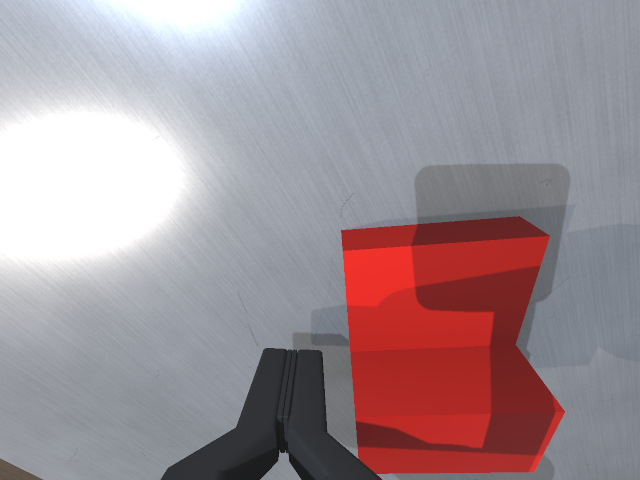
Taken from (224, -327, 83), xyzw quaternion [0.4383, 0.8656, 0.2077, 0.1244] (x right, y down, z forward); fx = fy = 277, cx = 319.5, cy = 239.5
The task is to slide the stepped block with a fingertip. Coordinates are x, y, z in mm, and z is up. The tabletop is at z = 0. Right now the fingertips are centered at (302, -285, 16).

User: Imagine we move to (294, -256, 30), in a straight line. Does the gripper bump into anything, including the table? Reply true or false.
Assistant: true
